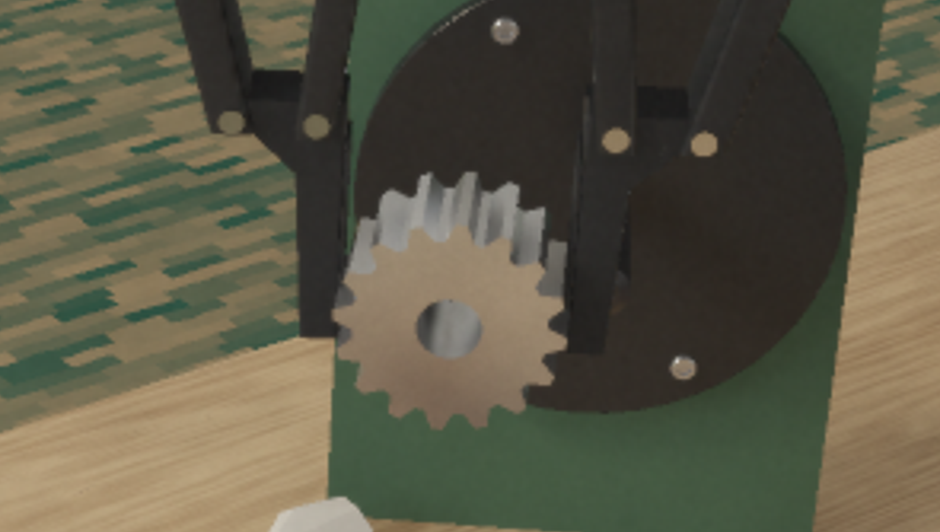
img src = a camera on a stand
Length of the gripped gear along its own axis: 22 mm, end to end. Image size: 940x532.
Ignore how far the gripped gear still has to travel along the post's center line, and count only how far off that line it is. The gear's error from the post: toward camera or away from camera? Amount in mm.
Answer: Toward camera, 18 mm.
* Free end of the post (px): [602, 295]
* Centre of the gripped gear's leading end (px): [458, 273]
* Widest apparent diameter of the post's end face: 37 px
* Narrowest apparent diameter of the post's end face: 32 px
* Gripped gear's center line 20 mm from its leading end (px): [449, 323]
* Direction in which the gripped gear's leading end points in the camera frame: [0.21, -0.50, 0.84]
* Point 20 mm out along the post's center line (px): [601, 342]
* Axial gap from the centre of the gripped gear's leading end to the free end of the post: 29 mm
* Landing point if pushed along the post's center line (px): [464, 206]
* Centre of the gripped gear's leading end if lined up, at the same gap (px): [601, 366]
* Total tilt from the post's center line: 2 degrees
